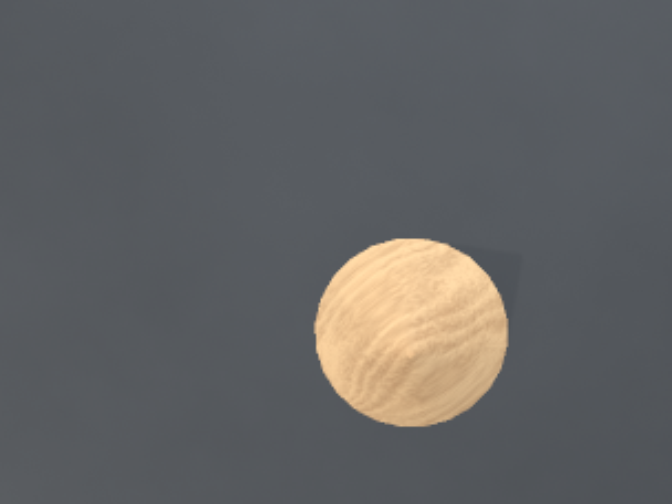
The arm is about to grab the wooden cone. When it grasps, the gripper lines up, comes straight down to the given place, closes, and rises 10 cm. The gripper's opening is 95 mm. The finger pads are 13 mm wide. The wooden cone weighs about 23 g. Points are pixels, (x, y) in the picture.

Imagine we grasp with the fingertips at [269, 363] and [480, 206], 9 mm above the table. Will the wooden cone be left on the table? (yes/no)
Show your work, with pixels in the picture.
Way in: clear.
The fingers overlap it by 5 mm from their tips.
They meet a corner or a slope.
That's too steep for friction to hold.
Answer: yes
